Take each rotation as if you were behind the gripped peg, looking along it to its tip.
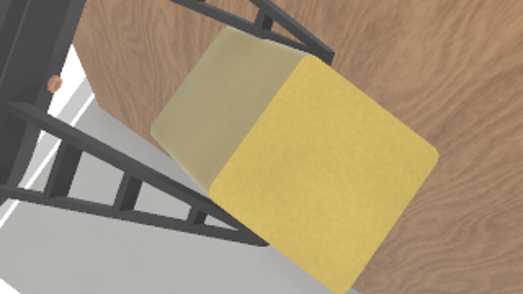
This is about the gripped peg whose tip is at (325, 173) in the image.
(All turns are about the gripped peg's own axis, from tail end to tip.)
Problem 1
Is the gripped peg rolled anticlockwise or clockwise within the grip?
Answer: anticlockwise

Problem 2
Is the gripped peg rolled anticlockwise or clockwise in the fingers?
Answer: anticlockwise

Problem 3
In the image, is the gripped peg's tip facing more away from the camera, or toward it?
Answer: toward
